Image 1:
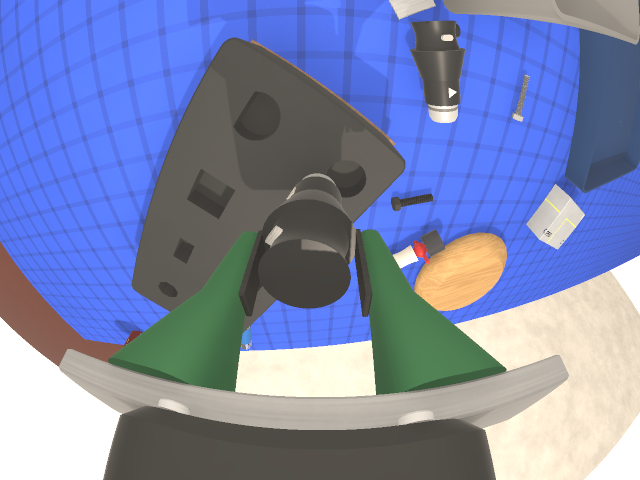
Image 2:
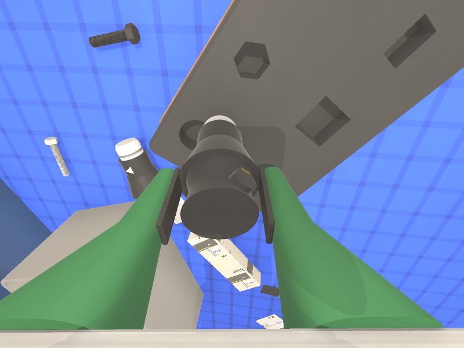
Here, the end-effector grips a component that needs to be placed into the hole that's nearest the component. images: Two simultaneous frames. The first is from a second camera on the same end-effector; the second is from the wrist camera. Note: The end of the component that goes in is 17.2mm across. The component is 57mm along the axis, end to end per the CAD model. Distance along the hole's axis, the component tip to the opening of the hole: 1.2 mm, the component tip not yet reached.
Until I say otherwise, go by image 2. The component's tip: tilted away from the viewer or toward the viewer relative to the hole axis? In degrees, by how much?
Toward, 1°
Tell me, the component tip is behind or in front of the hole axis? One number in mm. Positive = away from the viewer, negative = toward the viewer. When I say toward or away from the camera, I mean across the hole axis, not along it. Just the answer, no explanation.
-7
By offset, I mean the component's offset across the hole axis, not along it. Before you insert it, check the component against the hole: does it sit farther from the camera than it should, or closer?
Closer
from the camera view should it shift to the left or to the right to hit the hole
to the left
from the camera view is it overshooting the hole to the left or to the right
to the right
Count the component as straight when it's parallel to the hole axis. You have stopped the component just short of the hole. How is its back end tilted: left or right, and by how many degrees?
Right, 2°
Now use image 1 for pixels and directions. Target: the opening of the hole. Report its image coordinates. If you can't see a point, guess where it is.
[346, 179]
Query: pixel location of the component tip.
[317, 189]
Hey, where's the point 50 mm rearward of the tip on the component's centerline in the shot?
[306, 261]
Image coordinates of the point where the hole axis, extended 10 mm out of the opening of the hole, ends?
[347, 189]
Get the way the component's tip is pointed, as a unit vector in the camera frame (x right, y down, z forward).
[0.05, -0.56, 0.83]
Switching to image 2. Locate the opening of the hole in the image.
[196, 136]
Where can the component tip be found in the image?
[219, 129]
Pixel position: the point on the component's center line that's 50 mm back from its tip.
[219, 200]
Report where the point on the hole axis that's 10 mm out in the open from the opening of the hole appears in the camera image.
[194, 145]
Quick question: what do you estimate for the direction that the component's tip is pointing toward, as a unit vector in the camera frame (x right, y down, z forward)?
[-0.04, -0.63, 0.77]
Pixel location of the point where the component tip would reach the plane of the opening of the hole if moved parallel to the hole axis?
[219, 128]
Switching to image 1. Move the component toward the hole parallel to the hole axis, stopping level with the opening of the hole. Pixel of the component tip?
[317, 188]
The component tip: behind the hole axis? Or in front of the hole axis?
Behind
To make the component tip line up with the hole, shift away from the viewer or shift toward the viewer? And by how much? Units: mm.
Toward, 4 mm
